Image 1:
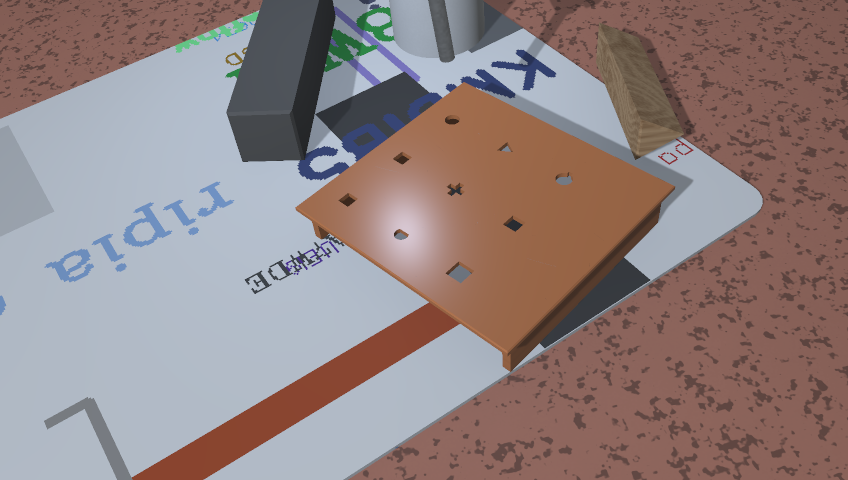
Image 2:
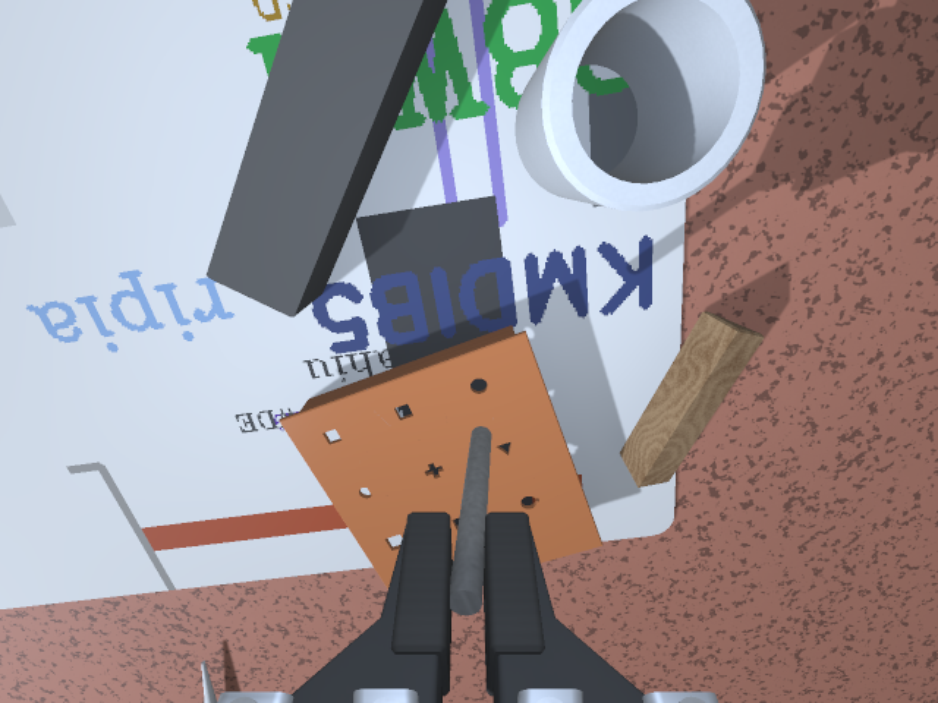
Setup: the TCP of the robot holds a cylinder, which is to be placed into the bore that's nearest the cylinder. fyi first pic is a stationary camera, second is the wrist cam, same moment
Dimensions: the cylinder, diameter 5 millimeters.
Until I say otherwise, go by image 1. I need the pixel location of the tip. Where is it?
(447, 57)
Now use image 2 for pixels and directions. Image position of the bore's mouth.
(479, 386)
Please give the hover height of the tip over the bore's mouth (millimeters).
26 mm
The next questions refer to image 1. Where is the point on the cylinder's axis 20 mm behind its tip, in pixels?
(437, 5)
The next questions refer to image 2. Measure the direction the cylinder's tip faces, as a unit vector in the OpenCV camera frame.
[0.08, -0.34, 0.94]
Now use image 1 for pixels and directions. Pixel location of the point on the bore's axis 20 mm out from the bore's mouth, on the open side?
(448, 72)
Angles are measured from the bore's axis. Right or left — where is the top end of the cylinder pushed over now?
It is pushed over to the left.
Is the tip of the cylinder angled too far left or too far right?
Too far right
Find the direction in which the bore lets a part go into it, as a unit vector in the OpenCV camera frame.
[0.08, 0.67, 0.74]
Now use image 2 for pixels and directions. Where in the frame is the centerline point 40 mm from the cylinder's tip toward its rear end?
(467, 576)
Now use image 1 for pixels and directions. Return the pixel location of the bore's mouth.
(452, 119)
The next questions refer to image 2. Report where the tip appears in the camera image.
(481, 435)
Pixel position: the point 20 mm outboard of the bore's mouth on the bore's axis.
(480, 422)
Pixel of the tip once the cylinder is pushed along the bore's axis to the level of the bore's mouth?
(478, 386)
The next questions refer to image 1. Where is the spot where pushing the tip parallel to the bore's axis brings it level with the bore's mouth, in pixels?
(452, 119)
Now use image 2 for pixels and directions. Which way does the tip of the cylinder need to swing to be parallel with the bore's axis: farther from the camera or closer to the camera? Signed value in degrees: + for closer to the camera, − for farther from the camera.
+2.0
